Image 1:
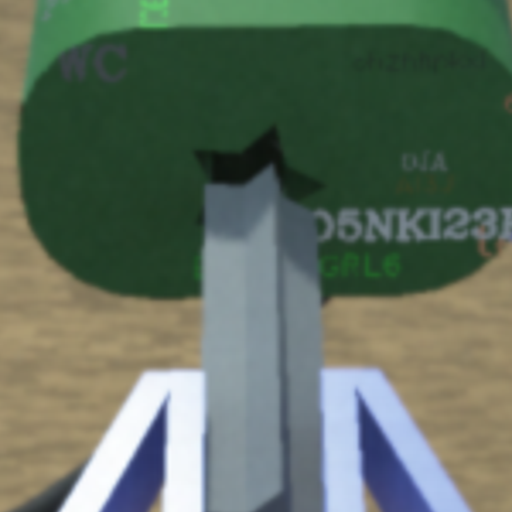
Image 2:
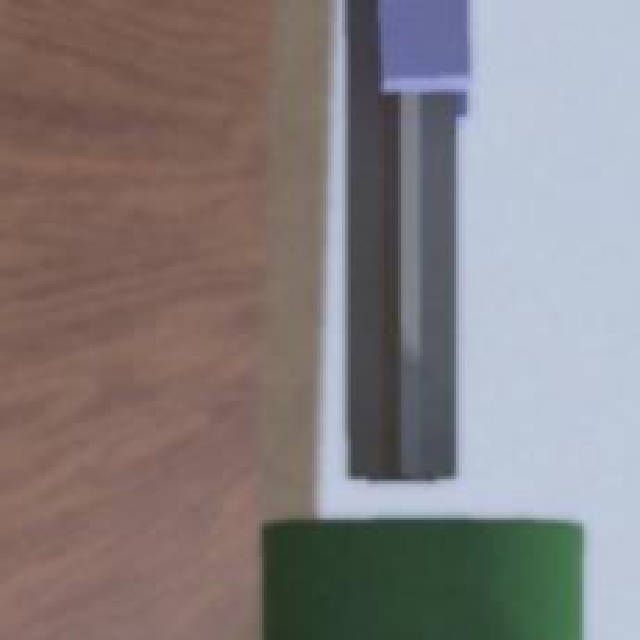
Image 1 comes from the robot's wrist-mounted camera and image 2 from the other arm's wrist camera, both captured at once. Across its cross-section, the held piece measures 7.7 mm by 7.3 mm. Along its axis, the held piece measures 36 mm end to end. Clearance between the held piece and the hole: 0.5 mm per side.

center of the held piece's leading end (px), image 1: (255, 214)
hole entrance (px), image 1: (253, 187)
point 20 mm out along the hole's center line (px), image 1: (254, 351)
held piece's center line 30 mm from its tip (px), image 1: (258, 484)
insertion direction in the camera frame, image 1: [0.00, -0.60, 0.80]
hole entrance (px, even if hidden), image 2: (401, 532)
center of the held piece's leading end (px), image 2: (401, 480)
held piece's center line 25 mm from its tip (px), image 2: (401, 110)
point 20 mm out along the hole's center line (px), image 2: (401, 239)
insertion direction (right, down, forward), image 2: [0.00, 1.00, 0.08]
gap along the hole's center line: 3.6 mm
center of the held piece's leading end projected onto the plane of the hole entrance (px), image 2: (401, 532)
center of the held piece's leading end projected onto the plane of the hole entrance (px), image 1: (254, 186)
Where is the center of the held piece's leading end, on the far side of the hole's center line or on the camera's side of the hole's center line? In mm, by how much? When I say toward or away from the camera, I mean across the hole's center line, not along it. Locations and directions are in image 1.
0.0 mm
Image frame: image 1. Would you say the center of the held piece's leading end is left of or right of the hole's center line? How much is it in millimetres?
right, 0.1 mm
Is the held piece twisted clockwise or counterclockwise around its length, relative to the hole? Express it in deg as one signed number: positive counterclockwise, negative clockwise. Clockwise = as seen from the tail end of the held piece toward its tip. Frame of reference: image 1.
0.0
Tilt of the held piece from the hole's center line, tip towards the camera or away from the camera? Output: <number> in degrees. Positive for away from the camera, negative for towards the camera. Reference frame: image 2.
0.1
